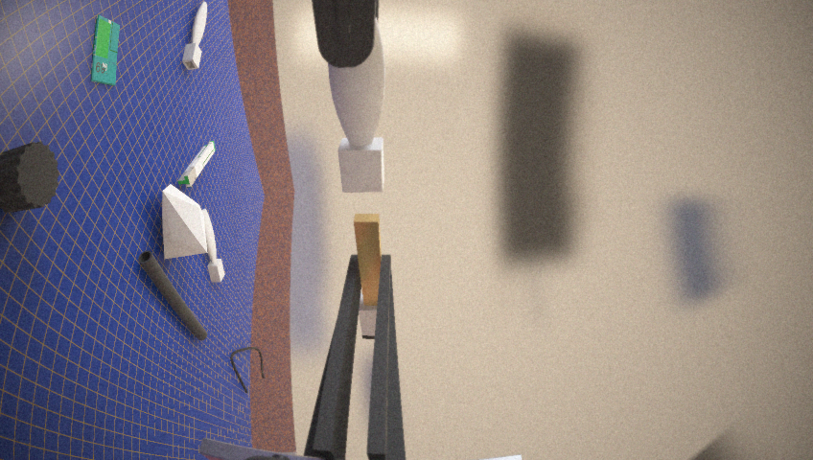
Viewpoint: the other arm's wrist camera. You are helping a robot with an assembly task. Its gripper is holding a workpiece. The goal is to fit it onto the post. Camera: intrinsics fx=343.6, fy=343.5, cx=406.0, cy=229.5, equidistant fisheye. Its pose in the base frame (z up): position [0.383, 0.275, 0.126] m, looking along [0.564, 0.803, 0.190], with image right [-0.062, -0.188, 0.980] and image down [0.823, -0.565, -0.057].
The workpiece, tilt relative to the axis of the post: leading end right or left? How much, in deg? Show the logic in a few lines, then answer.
Leading end at (363, 185)
30 mm back along its center line: (358, 108)
If it were straight, that would be at (358, 108)
The difference has a component of 0.0 px right
At about 3.06 px/mm, that's 0.0 / 3.06 = 0.0 mm
Its rear end leans asin(0.0 / 30) = 0° that way
Answer: 0 deg
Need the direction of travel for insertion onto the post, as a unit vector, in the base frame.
[0.99, 0.07, 0.07]
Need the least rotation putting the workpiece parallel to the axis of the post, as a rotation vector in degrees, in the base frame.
[0, 0, 0]
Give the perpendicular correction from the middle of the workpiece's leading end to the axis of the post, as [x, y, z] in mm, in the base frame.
[0.0, 0.0, 0.0]
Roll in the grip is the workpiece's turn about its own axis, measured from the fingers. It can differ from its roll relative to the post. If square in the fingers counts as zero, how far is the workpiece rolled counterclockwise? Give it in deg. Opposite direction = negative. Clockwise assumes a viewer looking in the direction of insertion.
0
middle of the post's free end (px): (366, 217)
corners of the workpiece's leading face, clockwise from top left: (346, 178), (384, 178), (382, 192), (342, 193)
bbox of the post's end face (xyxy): [353, 213, 379, 221]
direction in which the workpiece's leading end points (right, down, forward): [-0.01, 0.77, 0.64]
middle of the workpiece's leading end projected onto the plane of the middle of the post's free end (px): (366, 217)
